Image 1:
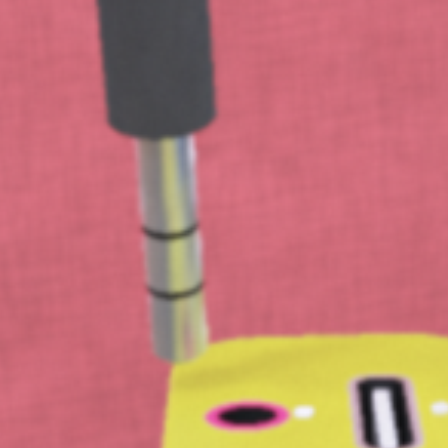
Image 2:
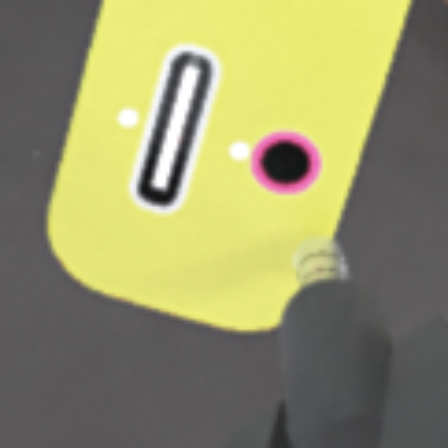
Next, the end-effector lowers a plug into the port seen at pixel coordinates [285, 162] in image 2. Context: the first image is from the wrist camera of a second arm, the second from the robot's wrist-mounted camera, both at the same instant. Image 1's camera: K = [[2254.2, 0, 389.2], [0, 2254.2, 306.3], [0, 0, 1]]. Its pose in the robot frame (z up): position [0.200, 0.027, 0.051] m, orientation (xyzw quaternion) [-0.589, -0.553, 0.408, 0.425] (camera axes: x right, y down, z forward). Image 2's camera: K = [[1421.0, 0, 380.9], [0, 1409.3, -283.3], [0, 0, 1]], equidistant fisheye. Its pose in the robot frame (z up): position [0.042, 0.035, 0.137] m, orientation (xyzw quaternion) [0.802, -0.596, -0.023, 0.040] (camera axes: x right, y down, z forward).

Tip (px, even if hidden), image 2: (318,257)

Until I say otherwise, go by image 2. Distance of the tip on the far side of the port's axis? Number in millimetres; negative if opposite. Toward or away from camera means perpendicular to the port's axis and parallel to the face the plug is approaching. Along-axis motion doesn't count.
12

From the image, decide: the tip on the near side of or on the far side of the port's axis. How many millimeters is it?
Far side, 12 mm
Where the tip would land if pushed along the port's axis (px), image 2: (319,244)
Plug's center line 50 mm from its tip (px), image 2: (345,388)
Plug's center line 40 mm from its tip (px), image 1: (155,29)
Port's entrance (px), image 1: (247,416)
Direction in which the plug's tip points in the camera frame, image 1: [0.02, 0.86, 0.51]

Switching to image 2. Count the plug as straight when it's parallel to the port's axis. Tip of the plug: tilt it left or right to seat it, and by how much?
Right by 4°

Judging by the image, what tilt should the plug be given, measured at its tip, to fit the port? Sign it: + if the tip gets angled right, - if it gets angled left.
4°
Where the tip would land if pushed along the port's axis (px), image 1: (181,385)
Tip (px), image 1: (180,354)

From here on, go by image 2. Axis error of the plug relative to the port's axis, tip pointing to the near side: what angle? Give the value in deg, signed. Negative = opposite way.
-12

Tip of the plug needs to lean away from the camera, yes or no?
No

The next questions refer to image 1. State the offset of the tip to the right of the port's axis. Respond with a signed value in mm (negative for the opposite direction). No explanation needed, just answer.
-7
